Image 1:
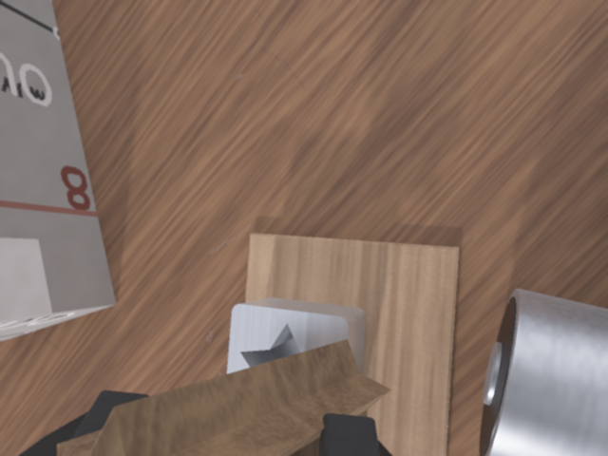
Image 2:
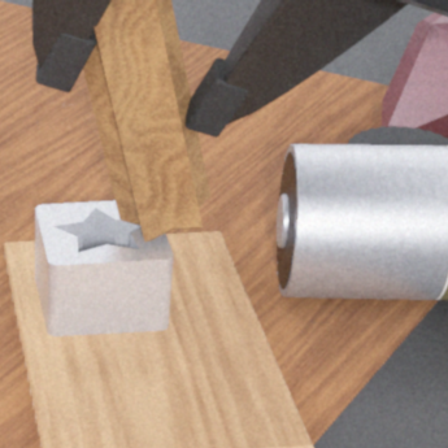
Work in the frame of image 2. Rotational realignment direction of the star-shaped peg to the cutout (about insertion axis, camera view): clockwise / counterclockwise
counterclockwise

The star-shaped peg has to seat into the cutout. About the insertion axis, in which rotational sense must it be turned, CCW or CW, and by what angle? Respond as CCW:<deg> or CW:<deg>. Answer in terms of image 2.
CCW:2

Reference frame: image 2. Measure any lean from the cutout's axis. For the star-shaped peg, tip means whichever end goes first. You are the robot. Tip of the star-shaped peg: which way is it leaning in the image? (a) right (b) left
a

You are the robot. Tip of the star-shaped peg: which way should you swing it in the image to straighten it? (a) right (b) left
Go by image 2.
b

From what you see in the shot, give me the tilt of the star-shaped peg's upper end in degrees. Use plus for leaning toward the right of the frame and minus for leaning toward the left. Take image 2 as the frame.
-14°

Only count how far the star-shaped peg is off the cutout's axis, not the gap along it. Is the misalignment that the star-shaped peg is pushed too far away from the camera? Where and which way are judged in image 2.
Yes

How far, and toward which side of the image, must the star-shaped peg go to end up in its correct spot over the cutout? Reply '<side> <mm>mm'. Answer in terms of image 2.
left 14mm

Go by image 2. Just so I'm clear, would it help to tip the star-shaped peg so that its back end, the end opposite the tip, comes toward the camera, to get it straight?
No

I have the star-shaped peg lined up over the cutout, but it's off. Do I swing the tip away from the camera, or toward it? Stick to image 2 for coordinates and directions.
Toward the camera.

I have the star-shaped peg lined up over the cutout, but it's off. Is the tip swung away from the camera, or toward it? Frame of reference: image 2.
Away from the camera.
